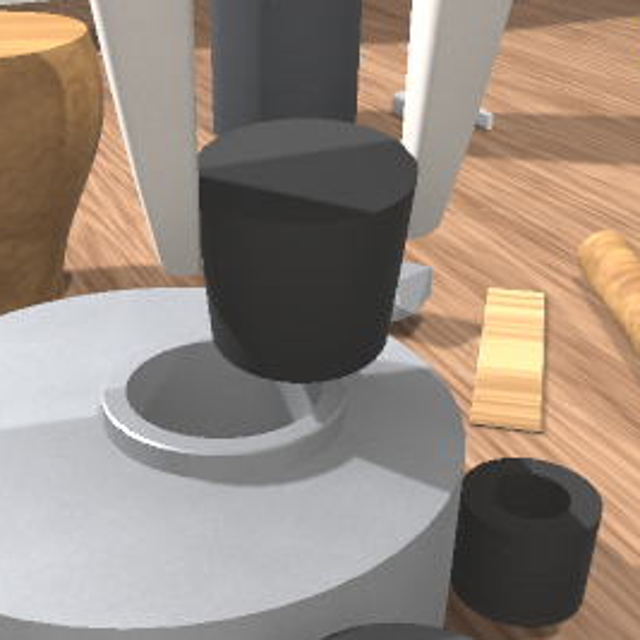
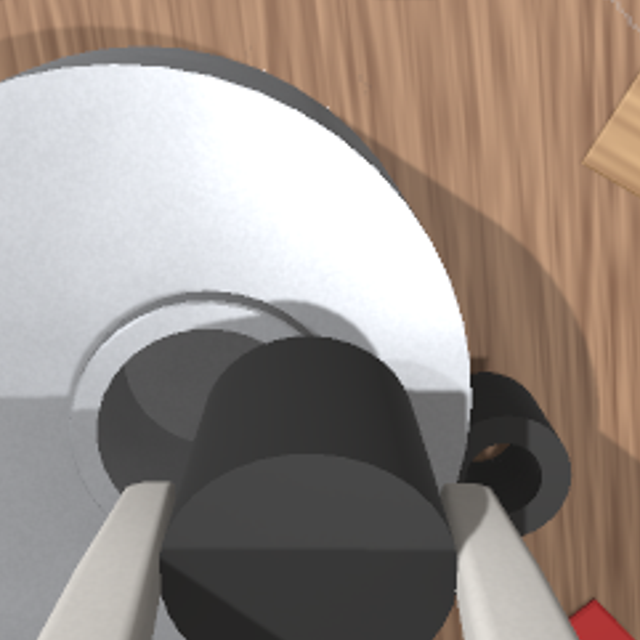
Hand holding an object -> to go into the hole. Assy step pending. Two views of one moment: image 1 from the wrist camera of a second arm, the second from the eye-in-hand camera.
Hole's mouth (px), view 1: (223, 385)
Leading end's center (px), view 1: (299, 328)
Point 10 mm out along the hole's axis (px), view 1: (222, 331)
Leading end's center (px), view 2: (308, 429)
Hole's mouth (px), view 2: (209, 434)
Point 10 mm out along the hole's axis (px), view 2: (205, 466)
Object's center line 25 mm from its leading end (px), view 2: (308, 550)
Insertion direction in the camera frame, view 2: [-0.03, -0.25, 0.97]
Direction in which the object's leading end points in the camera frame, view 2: [0.01, -0.39, 0.92]
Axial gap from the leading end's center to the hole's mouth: 6.7 mm
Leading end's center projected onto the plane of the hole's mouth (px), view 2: (306, 409)
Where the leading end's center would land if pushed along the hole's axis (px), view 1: (298, 363)
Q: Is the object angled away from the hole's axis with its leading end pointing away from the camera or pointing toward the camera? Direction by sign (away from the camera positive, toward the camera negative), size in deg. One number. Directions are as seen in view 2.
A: -9
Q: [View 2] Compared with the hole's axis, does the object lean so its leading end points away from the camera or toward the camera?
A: Toward
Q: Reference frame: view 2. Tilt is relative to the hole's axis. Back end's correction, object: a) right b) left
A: a
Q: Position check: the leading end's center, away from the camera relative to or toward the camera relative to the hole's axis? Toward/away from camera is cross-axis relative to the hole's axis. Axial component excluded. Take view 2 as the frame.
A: Toward
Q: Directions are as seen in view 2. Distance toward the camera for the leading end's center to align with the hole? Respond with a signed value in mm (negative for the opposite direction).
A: -4.1
